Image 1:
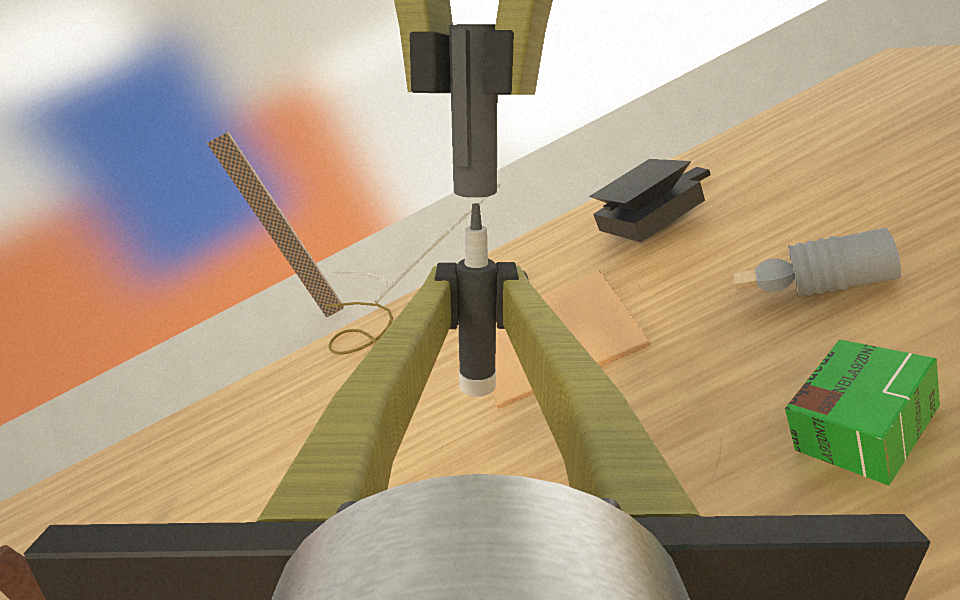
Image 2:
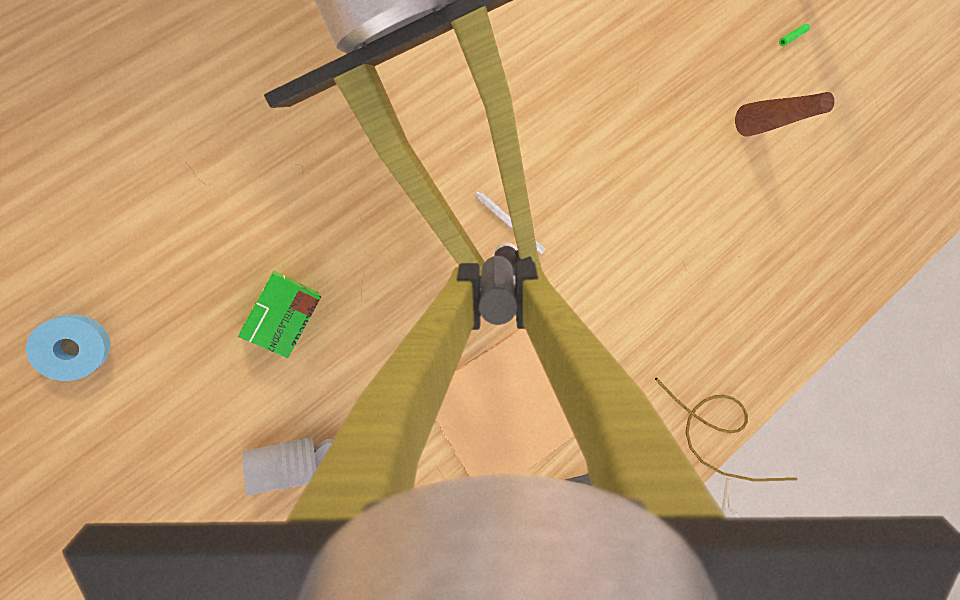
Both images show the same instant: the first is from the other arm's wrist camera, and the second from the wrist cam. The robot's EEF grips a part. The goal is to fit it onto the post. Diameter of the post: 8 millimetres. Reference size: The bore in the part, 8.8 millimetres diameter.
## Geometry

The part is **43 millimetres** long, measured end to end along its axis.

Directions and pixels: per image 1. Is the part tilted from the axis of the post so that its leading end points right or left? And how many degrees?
0°
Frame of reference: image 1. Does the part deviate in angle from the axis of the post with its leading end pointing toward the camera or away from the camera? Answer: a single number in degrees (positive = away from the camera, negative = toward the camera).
0
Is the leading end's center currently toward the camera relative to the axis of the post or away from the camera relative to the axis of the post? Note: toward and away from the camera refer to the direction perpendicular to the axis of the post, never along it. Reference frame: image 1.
Toward
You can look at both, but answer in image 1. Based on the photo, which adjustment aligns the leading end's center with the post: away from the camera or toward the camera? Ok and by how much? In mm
Away, 15 mm
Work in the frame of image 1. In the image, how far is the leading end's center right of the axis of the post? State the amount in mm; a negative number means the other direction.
0
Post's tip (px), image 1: (475, 204)
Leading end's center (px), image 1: (475, 192)
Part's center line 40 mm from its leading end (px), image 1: (473, 39)
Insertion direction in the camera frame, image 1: [0.01, 0.90, 0.43]
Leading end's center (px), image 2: (497, 270)
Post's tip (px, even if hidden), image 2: (509, 296)
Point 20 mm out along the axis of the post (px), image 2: (511, 312)
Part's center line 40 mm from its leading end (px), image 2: (497, 304)
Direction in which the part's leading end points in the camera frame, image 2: [0.02, -0.34, 0.94]
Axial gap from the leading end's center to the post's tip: 8 mm
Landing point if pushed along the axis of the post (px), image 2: (497, 265)
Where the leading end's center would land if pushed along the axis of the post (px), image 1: (475, 217)
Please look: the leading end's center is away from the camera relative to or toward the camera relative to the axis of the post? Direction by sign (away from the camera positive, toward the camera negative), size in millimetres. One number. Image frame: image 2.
-14
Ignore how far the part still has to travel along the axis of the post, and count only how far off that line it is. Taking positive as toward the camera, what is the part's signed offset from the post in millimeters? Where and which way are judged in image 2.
+14 mm
